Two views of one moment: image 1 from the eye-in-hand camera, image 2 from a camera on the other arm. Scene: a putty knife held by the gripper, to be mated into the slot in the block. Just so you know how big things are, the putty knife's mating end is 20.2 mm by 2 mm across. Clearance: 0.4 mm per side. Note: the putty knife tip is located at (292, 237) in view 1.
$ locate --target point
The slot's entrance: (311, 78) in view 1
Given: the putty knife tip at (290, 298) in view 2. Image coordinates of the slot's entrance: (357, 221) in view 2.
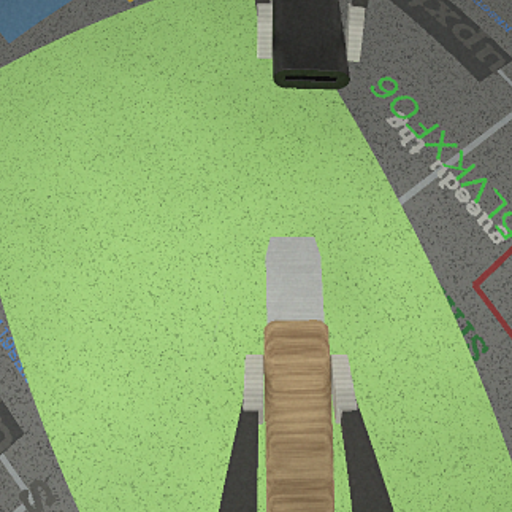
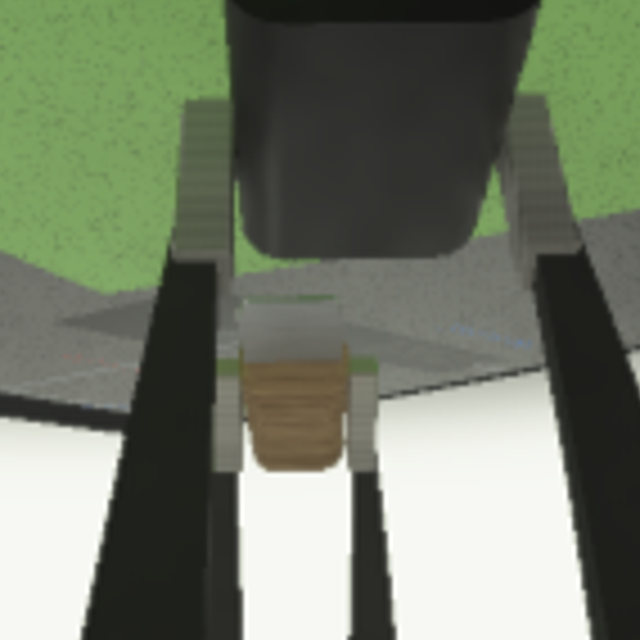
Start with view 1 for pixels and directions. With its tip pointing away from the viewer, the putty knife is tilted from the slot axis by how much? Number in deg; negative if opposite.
0
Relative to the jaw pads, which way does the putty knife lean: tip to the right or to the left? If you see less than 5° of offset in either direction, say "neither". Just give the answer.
neither
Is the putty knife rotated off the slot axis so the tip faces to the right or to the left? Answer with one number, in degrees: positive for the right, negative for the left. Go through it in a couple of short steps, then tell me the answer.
Tip at (292, 237)
50 mm back along its center line: (297, 370)
If it were straight, that would be at (294, 370)
The difference has a component of 2.8 px to the right
At about 2.89 px/mm, that's 2.8 / 2.89 = 1.0 mm
Its rear end leans asin(1.0 / 50) = 1° that way, so its tip points to the left
Final answer: -1
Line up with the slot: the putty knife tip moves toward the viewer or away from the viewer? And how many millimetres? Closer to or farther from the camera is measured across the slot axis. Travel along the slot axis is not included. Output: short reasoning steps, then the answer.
View 1: tip at (292, 237), slot at (311, 78)
View 2: tip at (290, 298), slot at (357, 221)
Let g be the gap along the axis, d the offset away from view 1's camera, and s the offset to the right in view 1
s ≈ -10.0 mm
In view 1 it looks 58.0 mm out along the axis: 0.73 g + 0.69 d + 0.02 s = 58.0
In view 2 it looks 15.3 mm out along the axis: 0.4 g - 0.92 d - 0.04 s = 15.3
Solving: g = 67.4 mm, d = 13.1 mm
Final answer: Toward, 13.1 mm
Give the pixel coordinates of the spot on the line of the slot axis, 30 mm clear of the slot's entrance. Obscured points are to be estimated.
(314, 134)
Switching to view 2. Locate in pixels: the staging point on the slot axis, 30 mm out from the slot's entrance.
(348, 299)
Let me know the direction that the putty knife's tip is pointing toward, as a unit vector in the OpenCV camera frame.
[-0.04, -0.51, -0.86]
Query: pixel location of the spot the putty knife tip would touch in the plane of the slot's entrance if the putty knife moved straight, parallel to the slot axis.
(290, 128)
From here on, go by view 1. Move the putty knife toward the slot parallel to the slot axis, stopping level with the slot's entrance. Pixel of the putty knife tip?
(288, 99)
